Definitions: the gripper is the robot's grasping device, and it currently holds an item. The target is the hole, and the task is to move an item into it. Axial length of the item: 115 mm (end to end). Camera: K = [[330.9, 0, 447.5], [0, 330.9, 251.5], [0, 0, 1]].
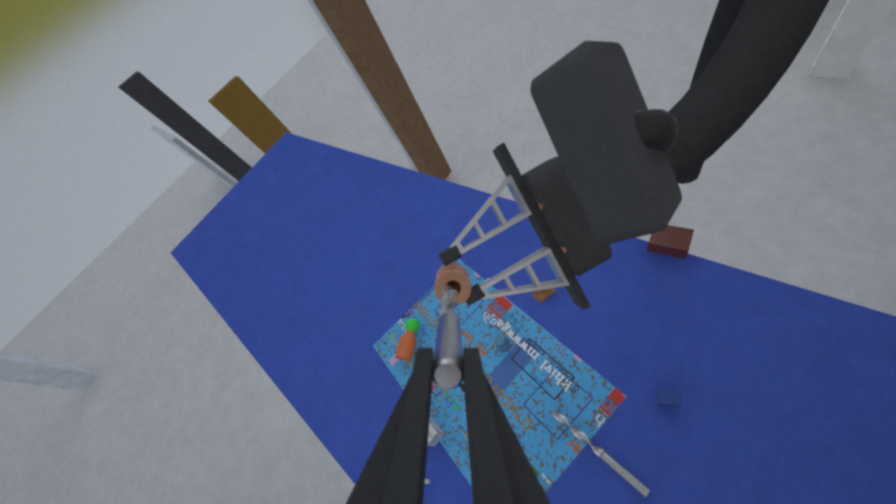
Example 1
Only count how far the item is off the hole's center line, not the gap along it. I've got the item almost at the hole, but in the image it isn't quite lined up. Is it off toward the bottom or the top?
bottom
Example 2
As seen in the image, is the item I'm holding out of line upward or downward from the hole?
downward
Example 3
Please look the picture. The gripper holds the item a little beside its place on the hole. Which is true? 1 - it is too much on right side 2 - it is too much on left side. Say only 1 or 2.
2
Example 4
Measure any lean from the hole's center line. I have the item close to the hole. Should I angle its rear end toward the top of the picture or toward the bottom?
Bottom
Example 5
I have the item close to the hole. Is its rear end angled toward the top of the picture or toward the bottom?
Top
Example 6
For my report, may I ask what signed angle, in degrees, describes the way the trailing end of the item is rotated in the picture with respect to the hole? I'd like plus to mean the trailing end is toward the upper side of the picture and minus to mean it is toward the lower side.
+2°
